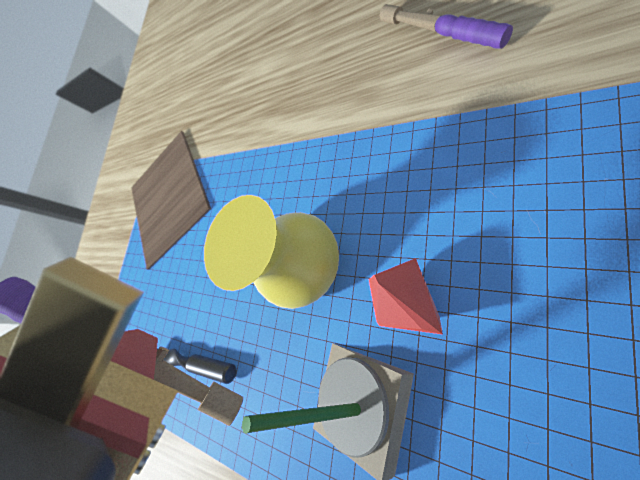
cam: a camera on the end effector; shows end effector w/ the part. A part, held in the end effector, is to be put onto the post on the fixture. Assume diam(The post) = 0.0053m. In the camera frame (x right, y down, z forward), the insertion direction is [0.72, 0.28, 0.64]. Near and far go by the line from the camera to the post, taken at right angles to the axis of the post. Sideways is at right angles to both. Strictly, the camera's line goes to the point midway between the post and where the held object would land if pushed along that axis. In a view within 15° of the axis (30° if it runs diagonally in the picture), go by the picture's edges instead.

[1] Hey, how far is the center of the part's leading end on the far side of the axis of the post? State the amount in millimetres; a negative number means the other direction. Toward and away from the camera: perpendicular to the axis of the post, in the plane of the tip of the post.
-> 2
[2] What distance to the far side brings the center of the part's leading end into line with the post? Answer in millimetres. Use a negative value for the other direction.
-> -2
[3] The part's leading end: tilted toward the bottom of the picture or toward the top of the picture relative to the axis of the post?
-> Down
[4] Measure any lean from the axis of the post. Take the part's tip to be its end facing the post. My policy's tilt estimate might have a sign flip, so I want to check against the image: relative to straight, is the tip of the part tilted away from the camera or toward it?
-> The tip is tilted toward the camera.
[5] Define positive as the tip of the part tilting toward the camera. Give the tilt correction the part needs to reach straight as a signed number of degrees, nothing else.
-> -20
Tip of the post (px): [245, 424]
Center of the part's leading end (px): [236, 411]
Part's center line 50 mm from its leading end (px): [102, 342]
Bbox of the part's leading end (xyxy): [229, 396, 244, 426]
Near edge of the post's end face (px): [250, 424]
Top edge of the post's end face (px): [246, 415]
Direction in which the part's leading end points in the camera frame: [0.85, 0.52, 0.11]
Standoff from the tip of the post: 3 mm
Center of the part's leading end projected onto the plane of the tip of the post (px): [243, 410]
